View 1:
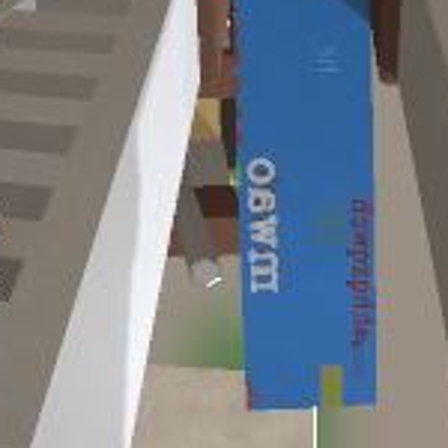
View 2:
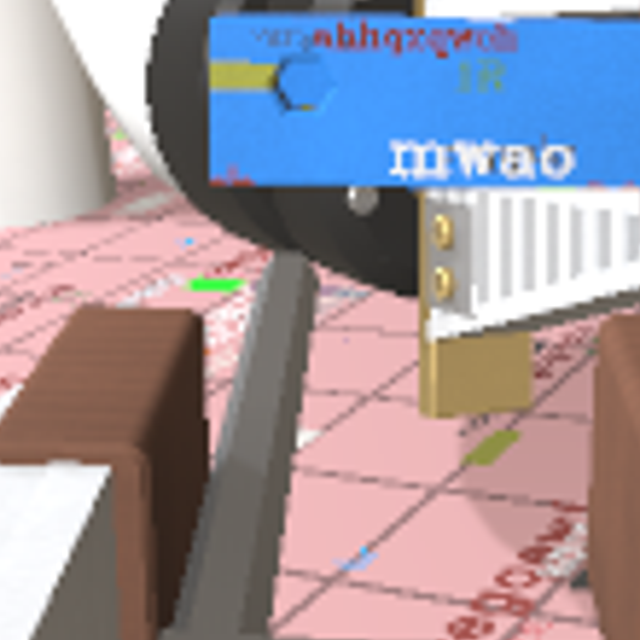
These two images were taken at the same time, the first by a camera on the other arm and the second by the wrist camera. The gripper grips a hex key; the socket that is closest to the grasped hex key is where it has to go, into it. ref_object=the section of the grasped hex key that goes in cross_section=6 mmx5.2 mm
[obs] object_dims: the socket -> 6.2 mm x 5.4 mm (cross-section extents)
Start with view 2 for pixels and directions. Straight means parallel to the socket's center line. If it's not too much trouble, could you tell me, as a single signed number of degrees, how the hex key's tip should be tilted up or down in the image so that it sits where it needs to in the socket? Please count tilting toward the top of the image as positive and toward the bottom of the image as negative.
-9°
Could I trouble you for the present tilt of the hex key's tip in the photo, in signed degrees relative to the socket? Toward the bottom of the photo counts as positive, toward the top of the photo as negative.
-9°
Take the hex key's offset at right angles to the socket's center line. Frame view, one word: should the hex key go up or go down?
up
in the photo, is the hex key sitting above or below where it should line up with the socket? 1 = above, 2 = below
2
